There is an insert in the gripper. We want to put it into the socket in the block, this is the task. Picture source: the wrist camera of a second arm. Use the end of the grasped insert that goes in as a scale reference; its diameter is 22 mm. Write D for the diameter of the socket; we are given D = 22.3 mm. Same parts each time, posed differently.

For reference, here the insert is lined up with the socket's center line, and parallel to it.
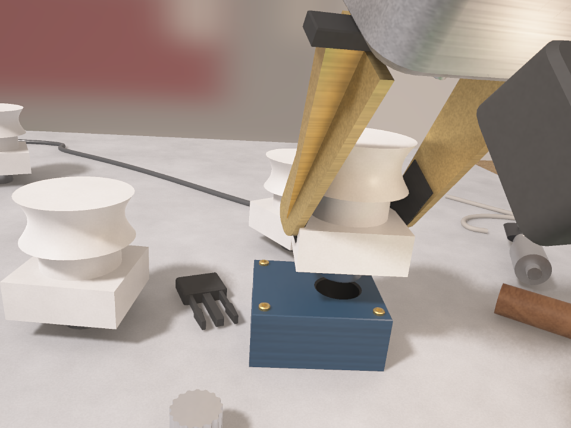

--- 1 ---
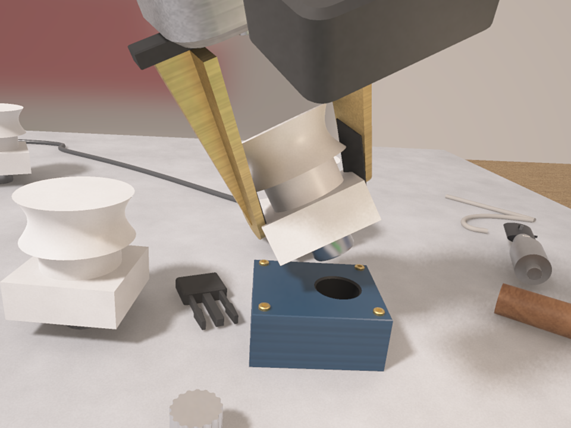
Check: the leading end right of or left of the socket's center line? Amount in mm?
4.0 mm left
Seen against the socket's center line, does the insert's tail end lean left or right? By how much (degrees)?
30 degrees left
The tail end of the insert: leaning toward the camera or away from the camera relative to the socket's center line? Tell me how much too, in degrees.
3 degrees away
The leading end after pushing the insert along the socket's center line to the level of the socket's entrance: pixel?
[330, 280]
